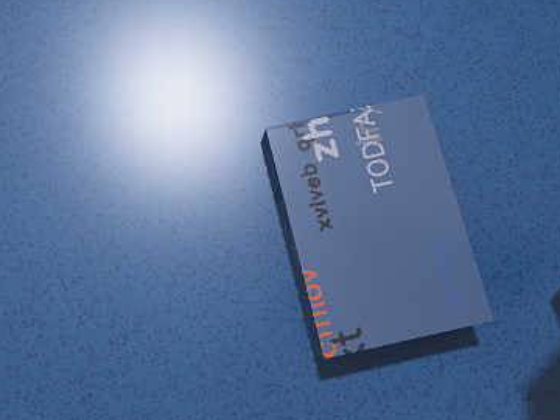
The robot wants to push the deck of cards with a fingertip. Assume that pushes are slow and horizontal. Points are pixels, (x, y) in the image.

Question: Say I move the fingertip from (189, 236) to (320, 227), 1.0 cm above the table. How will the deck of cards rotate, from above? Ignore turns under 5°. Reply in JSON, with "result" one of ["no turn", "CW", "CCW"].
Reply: {"result": "no turn"}
